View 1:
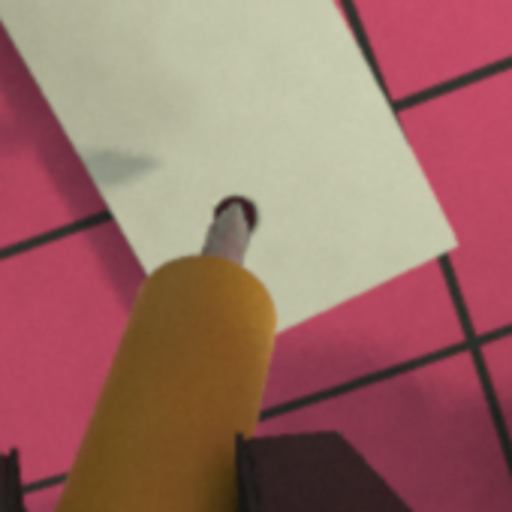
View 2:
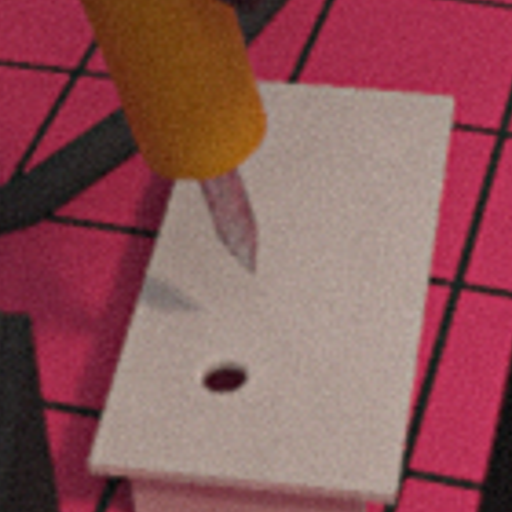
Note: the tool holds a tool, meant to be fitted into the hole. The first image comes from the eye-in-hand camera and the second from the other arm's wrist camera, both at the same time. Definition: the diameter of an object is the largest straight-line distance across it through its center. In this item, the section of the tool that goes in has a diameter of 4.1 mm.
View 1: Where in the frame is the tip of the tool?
(236, 205)
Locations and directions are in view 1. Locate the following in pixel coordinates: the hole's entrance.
(235, 217)
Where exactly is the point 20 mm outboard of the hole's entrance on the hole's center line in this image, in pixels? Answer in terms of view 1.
(225, 284)
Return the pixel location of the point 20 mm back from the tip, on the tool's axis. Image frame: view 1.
(205, 315)
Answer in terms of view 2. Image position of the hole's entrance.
(223, 374)
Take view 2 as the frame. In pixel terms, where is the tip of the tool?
(252, 271)
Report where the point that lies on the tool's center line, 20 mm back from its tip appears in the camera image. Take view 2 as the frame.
(204, 135)
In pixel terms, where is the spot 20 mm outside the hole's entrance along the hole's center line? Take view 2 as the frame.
(211, 234)
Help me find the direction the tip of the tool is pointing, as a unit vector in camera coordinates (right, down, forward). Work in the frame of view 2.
[0.19, 0.53, 0.83]
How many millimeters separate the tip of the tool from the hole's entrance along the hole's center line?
12 mm
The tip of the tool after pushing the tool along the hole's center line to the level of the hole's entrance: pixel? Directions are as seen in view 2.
(257, 349)
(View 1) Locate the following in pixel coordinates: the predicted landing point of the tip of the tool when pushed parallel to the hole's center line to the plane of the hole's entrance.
(241, 172)
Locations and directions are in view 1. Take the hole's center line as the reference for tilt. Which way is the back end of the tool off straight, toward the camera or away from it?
Away from the camera, by 11.2°.
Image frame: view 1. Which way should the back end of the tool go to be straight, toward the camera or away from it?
Toward the camera, by 11.2°.
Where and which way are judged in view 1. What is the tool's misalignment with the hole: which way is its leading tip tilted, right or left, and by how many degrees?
Right, 3.7 degrees
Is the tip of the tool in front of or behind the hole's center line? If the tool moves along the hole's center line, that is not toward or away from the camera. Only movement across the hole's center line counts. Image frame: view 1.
In front
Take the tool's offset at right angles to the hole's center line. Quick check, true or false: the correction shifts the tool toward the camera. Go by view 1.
False
